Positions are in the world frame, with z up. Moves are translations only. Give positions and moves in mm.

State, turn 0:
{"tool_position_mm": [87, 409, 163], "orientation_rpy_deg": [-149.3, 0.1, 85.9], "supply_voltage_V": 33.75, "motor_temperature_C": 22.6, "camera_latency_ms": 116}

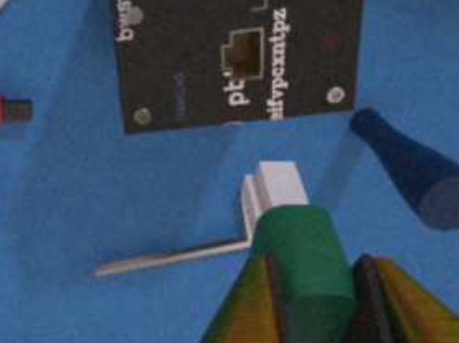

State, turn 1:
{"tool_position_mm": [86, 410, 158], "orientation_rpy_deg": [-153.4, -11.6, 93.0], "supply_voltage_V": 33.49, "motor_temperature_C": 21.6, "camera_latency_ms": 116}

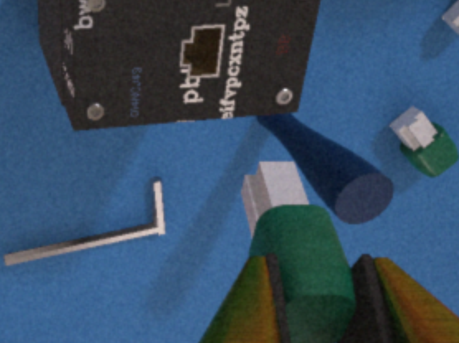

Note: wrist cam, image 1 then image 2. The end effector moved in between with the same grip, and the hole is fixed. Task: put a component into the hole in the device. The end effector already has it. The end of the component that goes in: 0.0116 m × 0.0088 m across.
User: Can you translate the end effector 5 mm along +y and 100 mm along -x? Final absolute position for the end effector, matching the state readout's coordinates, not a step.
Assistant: [-14, 415, 158]

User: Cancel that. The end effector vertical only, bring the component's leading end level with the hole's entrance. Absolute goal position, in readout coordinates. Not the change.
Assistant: [86, 410, 117]

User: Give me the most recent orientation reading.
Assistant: [-153.4, -11.6, 93.0]
